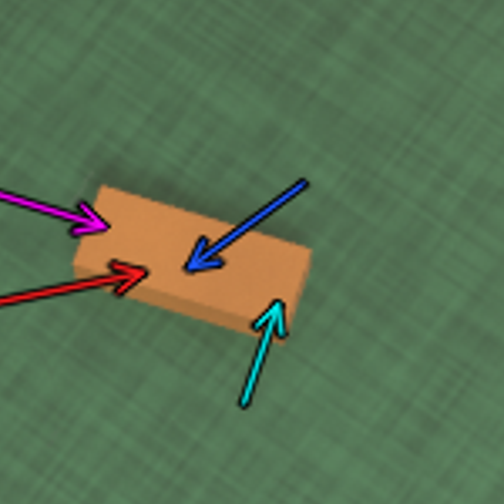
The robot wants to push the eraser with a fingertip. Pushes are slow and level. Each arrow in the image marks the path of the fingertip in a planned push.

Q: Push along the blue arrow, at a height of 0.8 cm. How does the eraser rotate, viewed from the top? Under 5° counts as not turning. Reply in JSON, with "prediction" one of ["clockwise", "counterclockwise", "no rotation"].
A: {"prediction": "clockwise"}
